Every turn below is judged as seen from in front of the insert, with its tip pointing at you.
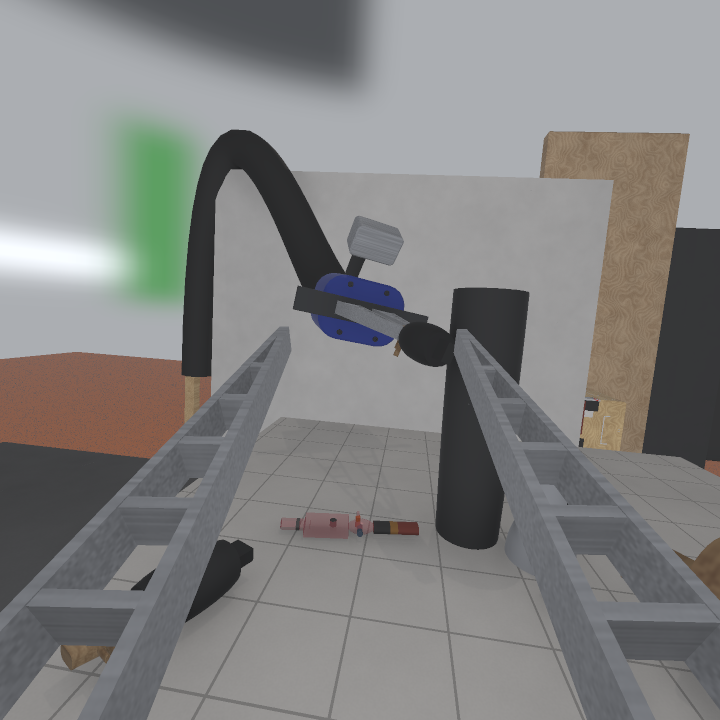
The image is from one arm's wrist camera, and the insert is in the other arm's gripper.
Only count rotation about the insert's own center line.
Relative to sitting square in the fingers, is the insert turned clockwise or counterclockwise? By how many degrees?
Clockwise, 10°
